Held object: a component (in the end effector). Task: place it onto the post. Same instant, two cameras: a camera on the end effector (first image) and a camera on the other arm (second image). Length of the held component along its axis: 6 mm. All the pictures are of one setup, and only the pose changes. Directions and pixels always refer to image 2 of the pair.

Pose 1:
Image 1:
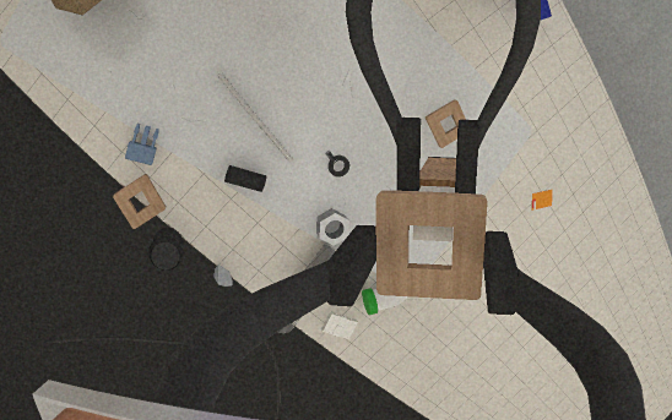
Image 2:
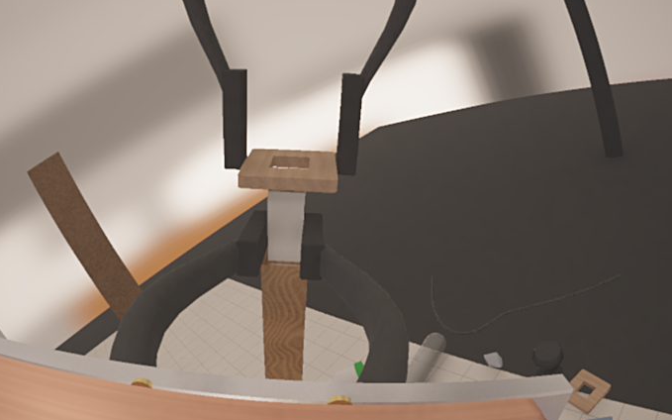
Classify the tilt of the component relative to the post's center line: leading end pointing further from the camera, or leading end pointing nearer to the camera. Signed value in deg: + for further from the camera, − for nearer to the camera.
0.0
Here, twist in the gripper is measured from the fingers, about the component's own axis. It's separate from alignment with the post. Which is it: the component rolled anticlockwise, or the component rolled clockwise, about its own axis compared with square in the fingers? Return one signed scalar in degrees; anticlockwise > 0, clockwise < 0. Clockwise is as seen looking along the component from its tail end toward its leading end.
0.0
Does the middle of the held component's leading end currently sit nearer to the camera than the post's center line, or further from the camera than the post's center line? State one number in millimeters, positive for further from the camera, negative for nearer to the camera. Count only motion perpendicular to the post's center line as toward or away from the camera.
8.1

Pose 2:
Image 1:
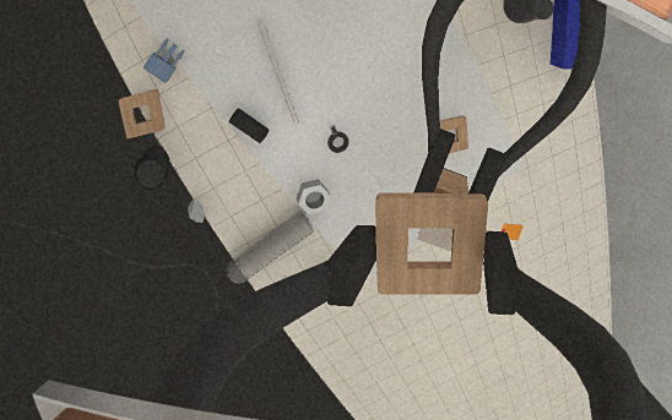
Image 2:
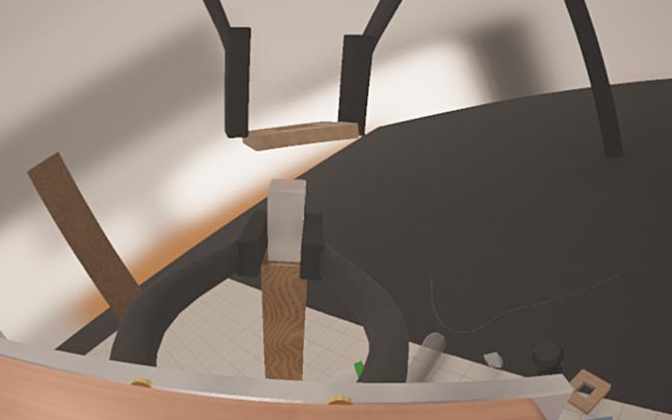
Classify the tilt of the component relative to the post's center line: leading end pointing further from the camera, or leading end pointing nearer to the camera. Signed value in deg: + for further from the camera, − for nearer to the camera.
-8.9
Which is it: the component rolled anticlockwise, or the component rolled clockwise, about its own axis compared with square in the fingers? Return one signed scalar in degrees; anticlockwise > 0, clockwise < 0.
-0.7
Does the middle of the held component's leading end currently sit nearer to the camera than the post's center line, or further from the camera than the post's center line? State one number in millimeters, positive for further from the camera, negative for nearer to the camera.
1.1
